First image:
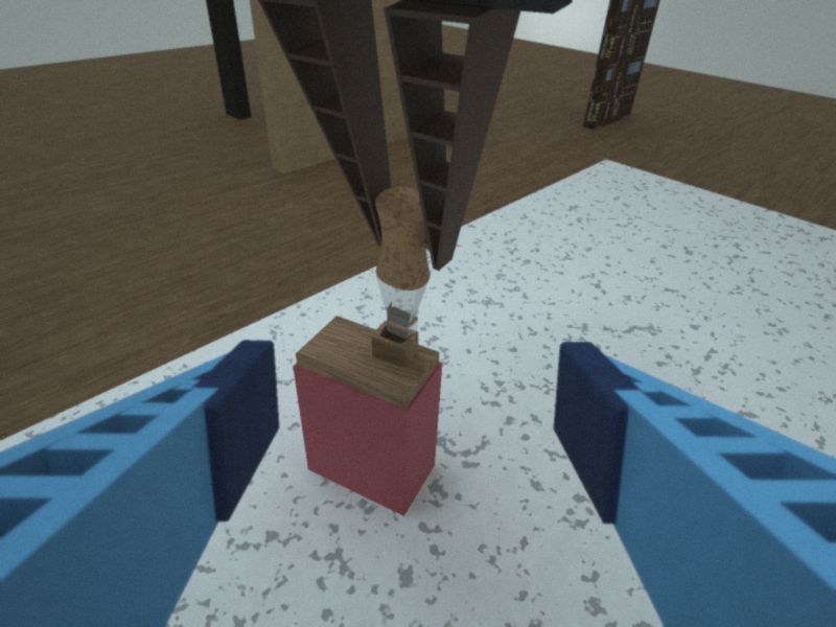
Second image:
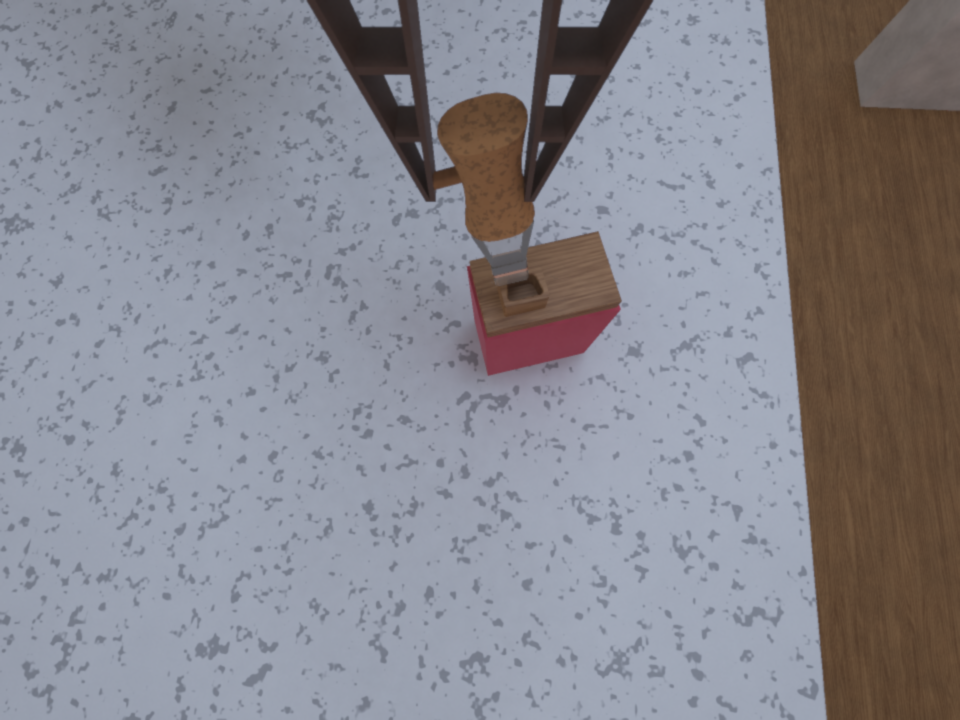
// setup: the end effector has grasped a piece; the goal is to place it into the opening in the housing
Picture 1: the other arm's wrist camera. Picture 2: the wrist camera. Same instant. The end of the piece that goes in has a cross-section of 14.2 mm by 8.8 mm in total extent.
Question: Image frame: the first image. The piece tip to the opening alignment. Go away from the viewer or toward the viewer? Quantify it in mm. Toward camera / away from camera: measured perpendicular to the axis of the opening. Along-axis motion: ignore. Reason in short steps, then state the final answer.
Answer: The first image: bottom at (400, 329), opening at (395, 333)
The second image: bottom at (510, 274), opening at (523, 286)
Let g be the gap along the axis, d the offset away from the first image's camera, and s the offset to the right in the first image
s ≈ 2.6 mm
In the first image it looks 2.2 mm out along the axis: 0.78 g + 0.63 d = 2.2
In the second image it looks 4.3 mm out along the axis: 0.4 g - 0.56 d - 0.72 s = 4.3
Solving: g = 7.4 mm, d = -5.7 mm
Final answer: away, 5.7 mm
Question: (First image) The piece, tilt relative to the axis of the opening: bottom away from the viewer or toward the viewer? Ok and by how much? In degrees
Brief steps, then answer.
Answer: If it were straight, the piece would be seen about 52° from end-on
It's seen about 41° from end-on
Its top leans 52 - 41 = 11° toward the viewer, so its bottom points away from the viewer
Final answer: away, 11°
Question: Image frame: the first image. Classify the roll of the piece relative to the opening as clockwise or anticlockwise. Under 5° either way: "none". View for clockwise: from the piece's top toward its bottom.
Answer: none
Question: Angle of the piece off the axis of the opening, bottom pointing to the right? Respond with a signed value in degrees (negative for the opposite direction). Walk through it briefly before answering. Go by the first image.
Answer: Bottom at (400, 329)
50 mm back along its center line: (404, 249)
If it were straight, that would be at (401, 236)
The difference has a component of 2.2 px to the right
At about 2.39 px/mm, that's 2.2 / 2.39 = 0.9 mm
Its top leans asin(0.9 / 50) = 1° that way, so its bottom points to the left
Final answer: -1
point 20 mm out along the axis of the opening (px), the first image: (395, 300)
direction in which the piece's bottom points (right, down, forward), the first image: [-0.05, 0.68, 0.73]
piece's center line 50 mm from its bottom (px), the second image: (494, 187)
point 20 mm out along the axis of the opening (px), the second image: (526, 266)
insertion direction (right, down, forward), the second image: [0.03, 0.23, 0.97]
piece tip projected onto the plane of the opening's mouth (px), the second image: (510, 281)
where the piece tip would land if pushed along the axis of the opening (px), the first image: (400, 341)
